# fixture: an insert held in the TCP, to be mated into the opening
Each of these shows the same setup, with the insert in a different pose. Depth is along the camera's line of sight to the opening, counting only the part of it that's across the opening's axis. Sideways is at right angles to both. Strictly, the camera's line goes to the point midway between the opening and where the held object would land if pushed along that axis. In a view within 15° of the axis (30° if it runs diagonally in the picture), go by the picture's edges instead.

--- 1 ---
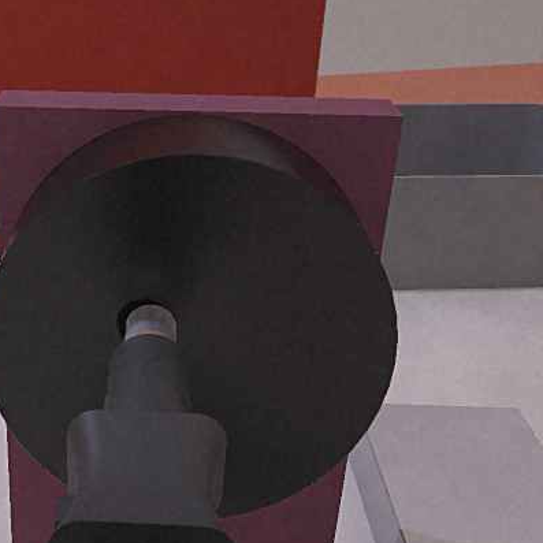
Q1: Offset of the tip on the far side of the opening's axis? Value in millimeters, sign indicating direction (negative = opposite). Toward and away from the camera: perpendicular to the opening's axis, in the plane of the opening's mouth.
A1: -0.1

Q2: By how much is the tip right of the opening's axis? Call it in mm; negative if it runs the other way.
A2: 1.7

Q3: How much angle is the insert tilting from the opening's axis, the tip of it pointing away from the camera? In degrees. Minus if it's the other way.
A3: 0

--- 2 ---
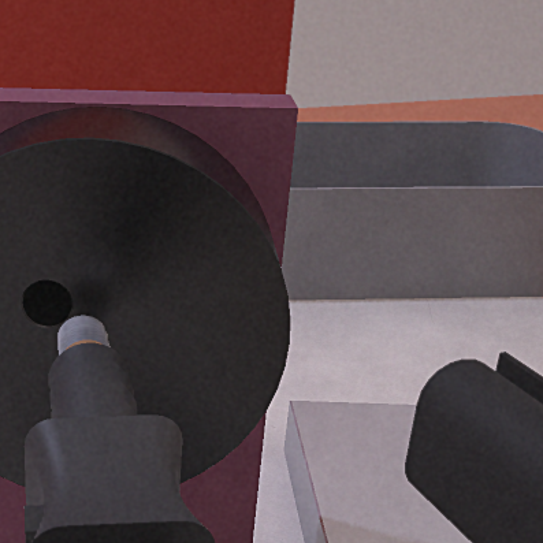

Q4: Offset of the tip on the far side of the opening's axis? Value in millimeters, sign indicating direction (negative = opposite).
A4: 0.9

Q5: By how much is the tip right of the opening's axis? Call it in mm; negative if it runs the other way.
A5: 9.5

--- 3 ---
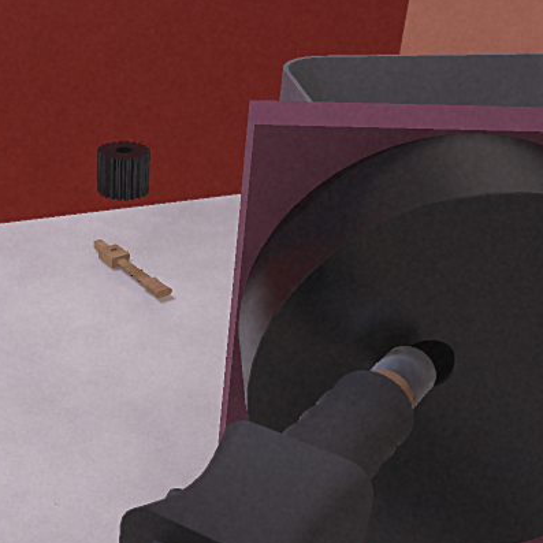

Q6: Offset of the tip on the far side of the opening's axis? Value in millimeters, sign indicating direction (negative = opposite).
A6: -3.2

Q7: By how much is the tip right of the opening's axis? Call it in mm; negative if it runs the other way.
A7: -3.7

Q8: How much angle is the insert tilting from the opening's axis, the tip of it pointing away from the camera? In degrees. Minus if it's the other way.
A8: 20

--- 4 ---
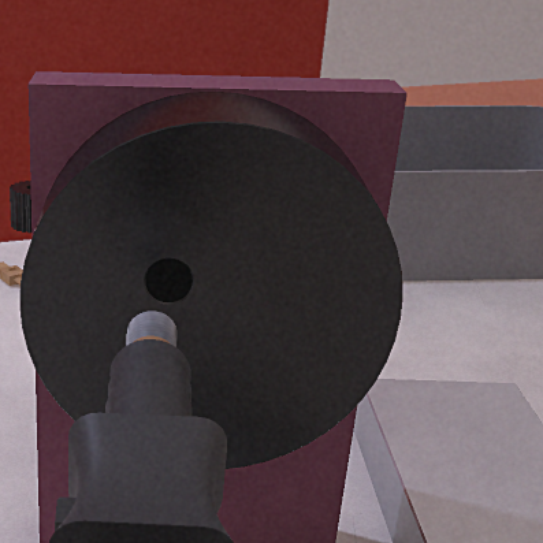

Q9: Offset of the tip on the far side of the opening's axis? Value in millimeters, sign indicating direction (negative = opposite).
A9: 2.5

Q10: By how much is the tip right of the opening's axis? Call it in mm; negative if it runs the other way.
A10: -3.7

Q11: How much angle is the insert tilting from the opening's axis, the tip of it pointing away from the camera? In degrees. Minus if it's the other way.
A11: 0

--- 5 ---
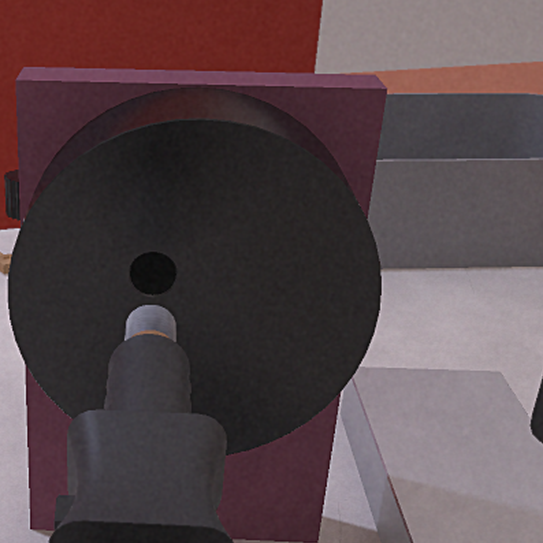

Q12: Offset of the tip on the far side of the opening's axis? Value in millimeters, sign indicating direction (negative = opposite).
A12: 0.0

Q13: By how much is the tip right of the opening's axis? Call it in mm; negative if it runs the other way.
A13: 0.0

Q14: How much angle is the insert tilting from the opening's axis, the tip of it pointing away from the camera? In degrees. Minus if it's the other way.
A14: 0

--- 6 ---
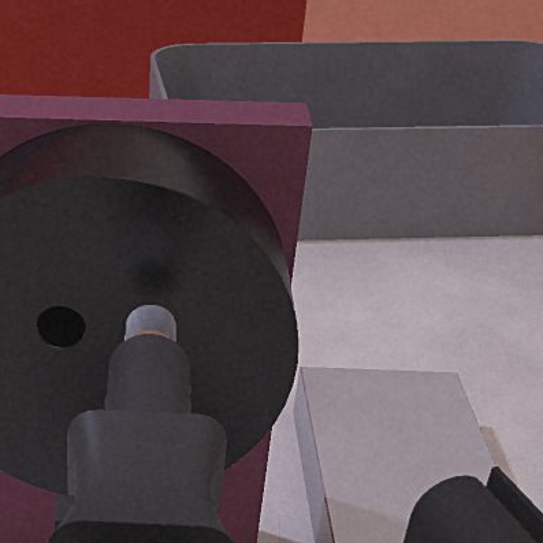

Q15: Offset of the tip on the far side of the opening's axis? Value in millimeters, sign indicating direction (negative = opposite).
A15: -10.8

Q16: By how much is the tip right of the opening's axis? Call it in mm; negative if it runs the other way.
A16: 20.4

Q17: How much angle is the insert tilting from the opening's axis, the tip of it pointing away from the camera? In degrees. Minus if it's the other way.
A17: 6

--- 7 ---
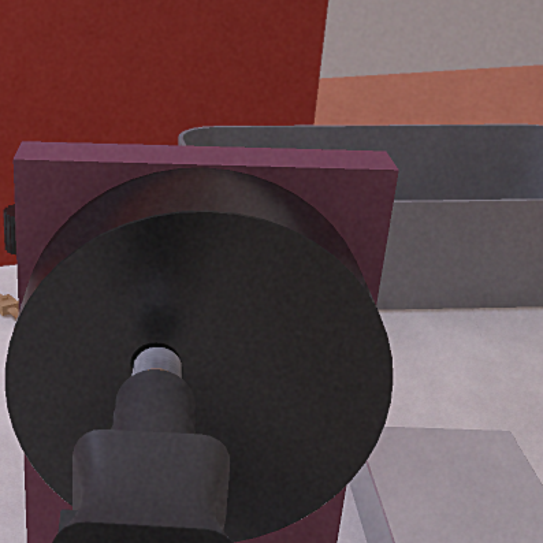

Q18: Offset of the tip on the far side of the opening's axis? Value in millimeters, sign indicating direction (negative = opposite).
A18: -4.9

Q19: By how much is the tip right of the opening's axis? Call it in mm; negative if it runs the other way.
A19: 0.5

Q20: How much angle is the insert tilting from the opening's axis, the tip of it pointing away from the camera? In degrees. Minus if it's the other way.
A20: 6

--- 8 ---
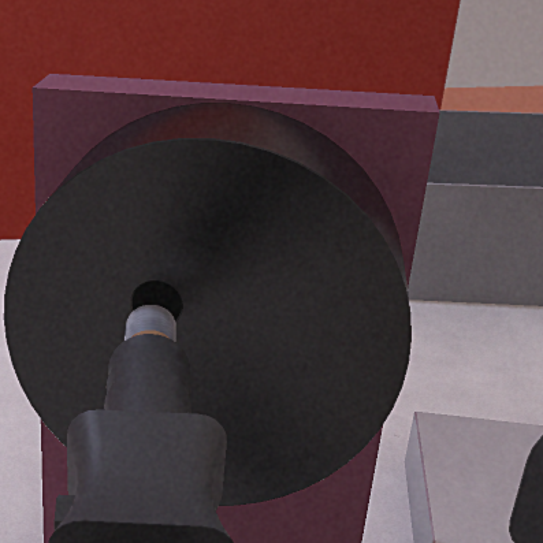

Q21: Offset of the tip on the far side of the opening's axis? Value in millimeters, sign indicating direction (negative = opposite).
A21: 1.7

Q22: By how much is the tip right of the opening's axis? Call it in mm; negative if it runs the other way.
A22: 0.7
